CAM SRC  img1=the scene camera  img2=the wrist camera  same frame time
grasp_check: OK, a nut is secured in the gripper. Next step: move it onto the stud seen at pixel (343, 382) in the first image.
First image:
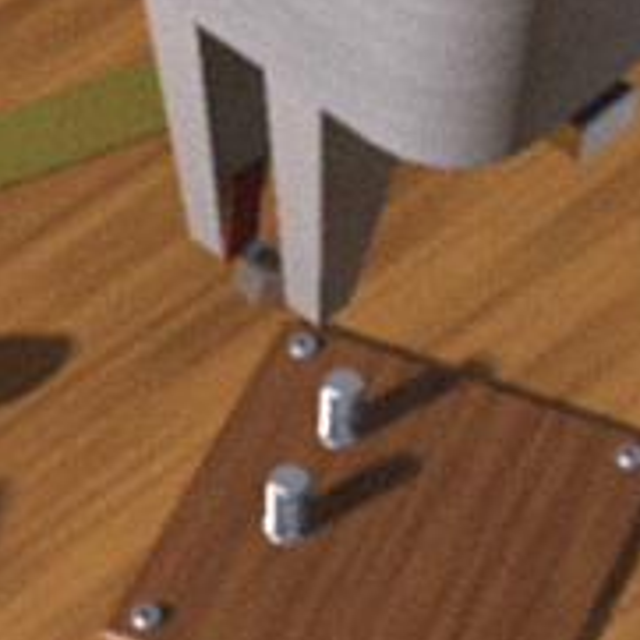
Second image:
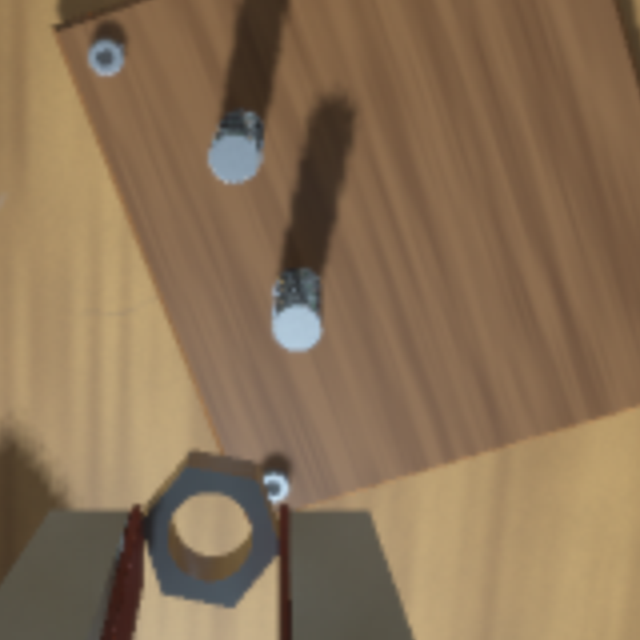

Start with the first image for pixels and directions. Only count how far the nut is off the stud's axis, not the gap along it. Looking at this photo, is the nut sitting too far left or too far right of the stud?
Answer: It's sitting too far left.
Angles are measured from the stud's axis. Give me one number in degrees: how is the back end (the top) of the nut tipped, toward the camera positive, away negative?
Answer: -12.5°
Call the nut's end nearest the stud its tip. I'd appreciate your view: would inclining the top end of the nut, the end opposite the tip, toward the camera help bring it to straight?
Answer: Yes
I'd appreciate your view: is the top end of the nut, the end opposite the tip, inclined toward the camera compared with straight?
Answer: No
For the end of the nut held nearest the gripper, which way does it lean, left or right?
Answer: right
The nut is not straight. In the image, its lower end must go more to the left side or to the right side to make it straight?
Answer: right
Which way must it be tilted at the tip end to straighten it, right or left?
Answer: right
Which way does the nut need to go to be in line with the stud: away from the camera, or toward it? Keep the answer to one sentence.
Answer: It needs to go away from the camera.
